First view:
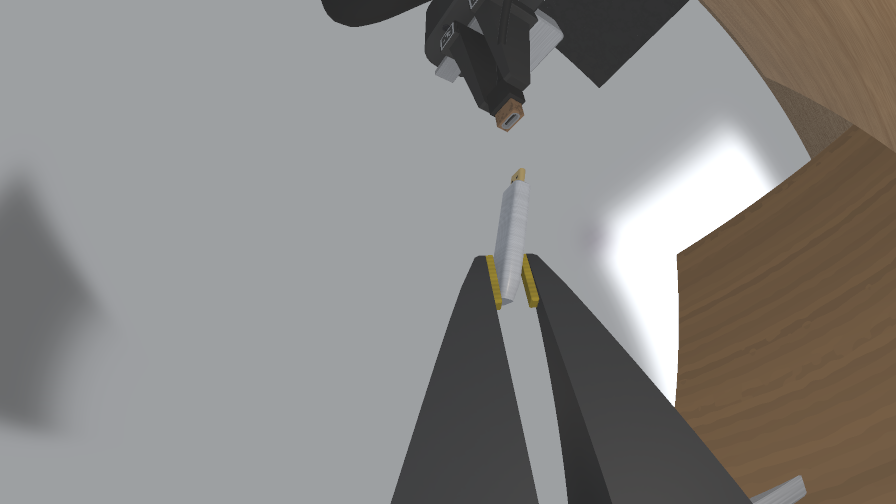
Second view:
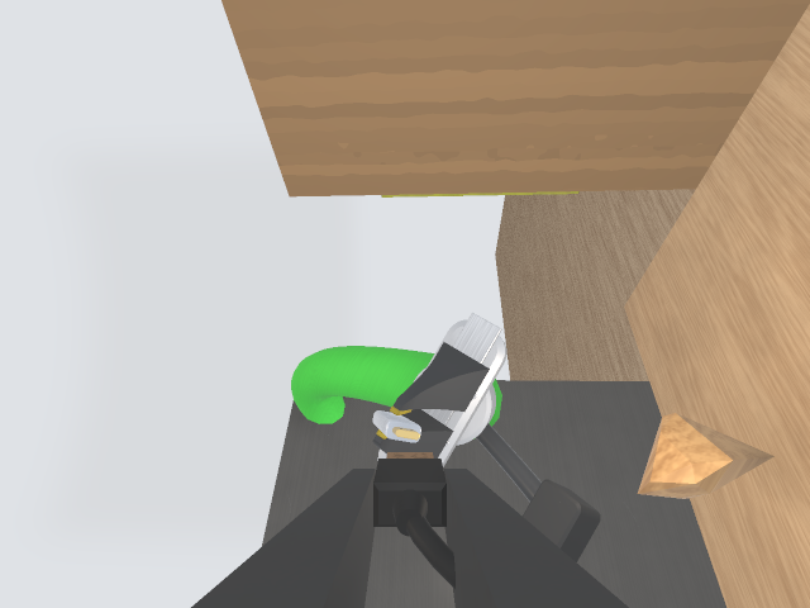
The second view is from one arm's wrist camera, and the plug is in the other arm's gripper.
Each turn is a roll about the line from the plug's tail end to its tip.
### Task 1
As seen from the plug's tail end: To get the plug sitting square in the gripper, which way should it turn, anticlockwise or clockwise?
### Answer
Anticlockwise
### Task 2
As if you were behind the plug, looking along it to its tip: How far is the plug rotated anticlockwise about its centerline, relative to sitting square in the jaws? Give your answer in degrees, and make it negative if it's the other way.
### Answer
-17
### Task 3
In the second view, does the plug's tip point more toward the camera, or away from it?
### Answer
Toward
